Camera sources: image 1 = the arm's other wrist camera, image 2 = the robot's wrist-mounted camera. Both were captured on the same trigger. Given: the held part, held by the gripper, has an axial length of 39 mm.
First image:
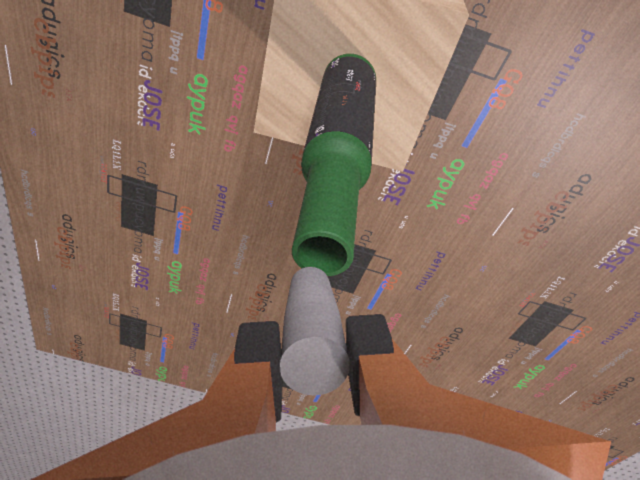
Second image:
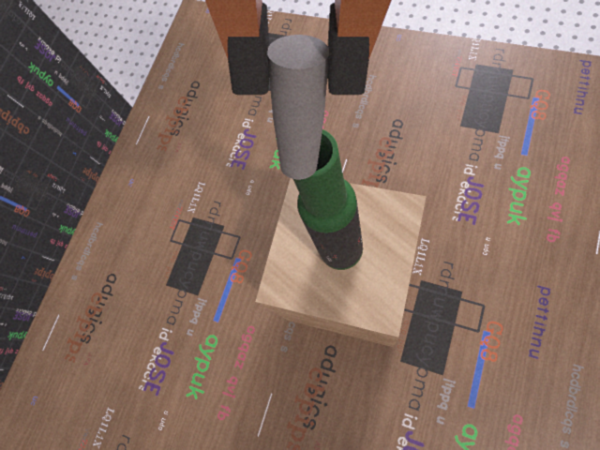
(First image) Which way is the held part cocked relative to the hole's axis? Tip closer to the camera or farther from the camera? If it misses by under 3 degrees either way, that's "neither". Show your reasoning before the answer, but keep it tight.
If it were straight, the held part would be seen about 47° from end-on
It's seen about 27° from end-on
Its back end leans 47 - 27 = 20° closer to the camera, so its tip points farther from the camera
Answer: farther

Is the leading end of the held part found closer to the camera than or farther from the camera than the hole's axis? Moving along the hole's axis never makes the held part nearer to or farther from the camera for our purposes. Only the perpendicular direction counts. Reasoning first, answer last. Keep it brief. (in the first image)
The first image: tip at (310, 284), hole at (322, 255)
The second image: tip at (298, 166), hole at (310, 151)
Let g be the gap along the axis, d the offset away from the first image's camera, and s the offset to the right in the first image
s ≈ -2.0 mm
In the first image it looks 8.9 mm out along the axis: 0.69 g + 0.72 d + 0.01 s = 8.9
In the second image it looks -3.2 mm out along the axis: 0.48 g - 0.8 d - 0.35 s = -3.2
Solving: g = 4.8 mm, d = 7.8 mm
Answer: farther

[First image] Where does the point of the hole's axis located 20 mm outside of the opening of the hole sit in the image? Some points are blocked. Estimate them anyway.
(313, 309)

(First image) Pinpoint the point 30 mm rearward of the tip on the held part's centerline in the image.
(313, 343)

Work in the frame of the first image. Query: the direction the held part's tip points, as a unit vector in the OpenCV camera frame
[-0.04, -0.37, 0.93]

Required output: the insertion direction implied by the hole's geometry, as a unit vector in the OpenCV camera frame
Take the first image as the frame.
[0.11, -0.66, 0.74]

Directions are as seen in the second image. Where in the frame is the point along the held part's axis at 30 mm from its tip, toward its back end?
(298, 82)

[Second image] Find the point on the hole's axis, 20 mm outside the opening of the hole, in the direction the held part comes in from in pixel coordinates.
(300, 118)

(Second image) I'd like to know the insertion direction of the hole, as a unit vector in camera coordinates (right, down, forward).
[0.17, 0.31, 0.94]

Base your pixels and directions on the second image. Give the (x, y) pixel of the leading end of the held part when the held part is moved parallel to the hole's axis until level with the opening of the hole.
(301, 172)

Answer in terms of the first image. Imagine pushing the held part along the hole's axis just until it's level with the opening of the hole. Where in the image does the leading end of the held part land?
(312, 272)

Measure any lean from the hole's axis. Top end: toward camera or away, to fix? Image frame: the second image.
toward

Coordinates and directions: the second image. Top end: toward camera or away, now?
away

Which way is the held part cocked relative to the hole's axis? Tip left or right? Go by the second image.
left

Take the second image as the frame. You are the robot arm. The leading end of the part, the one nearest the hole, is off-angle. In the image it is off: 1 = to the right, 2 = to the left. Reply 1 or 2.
2
